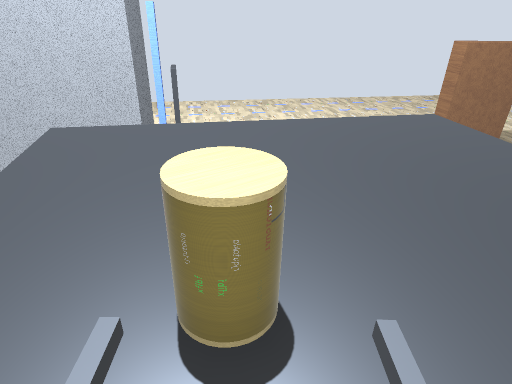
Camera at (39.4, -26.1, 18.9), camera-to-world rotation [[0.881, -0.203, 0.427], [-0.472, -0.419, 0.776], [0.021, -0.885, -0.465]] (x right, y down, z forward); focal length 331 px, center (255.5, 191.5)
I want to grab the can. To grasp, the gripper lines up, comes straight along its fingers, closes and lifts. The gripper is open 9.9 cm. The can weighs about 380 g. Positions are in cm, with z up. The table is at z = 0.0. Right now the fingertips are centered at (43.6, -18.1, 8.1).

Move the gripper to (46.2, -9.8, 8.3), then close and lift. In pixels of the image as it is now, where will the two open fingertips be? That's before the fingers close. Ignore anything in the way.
(145, 208) and (304, 210)

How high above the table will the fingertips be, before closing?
8.3 cm

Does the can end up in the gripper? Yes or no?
Yes

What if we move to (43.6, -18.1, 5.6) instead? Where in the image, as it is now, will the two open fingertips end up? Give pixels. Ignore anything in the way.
(131, 365) and (363, 367)
